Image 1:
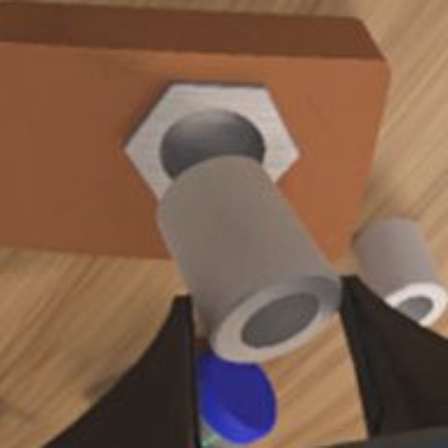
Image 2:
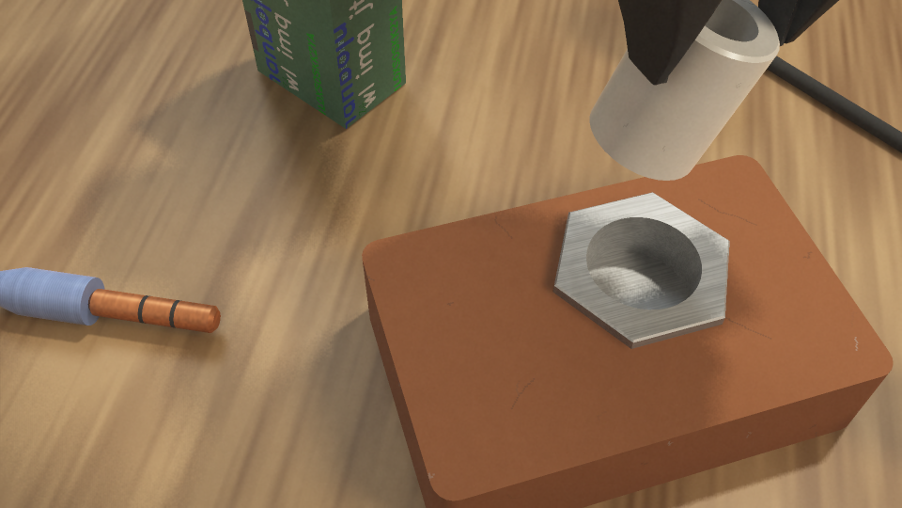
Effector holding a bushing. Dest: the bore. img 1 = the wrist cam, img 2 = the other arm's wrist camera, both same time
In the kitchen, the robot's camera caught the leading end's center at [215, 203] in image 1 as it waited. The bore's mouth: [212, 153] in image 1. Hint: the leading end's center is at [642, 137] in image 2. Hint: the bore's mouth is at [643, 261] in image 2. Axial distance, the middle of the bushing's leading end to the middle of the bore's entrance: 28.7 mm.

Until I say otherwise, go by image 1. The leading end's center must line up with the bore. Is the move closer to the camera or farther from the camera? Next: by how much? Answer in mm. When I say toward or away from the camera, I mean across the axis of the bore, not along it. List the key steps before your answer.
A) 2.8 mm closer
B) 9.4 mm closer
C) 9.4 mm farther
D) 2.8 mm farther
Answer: Image 1: leading end at [215, 203], bore at [212, 153]
Image 2: leading end at [642, 137], bore at [643, 261]
Let g be the gap along the axis, d the offset away from image 1's camera, and s the offset to the right in image 1
s ≈ -0.2 mm
In image 1 it looks 9.3 mm out along the axis: 0.59 g + 0.81 d = 9.3
In image 2 it looks 22.9 mm out along the axis: 0.62 g - 0.56 d + 0.55 s = 22.9
Solving: g = 28.6 mm, d = -9.4 mm
Final answer: C

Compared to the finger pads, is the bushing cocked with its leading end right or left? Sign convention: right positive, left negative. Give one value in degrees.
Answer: -16

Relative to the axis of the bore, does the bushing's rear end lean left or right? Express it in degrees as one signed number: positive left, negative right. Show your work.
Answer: Leading end at [215, 203]
20 mm back along its center line: [257, 280]
If it were straight, that would be at [219, 281]
The difference has a component of 38.3 px right
At about 6.24 px/mm, that's 38.3 / 6.24 = 6.1 mm
Its rear end leans asin(6.1 / 20) = 18° that way, so its leading end points left
Final answer: -18

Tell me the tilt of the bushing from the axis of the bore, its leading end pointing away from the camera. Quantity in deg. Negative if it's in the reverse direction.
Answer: -5
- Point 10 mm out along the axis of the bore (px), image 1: [214, 180]
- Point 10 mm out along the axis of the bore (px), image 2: [652, 232]
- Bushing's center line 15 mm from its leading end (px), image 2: [681, 78]
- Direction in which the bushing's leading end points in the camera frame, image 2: [-0.31, 0.62, 0.72]
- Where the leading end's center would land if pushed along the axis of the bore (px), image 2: [620, 230]
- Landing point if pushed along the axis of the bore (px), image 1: [209, 119]

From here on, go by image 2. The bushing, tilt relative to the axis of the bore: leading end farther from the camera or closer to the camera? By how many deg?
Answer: 9° closer

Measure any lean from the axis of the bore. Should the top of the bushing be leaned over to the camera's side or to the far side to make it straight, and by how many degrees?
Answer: To the camera's side, 9 degrees.
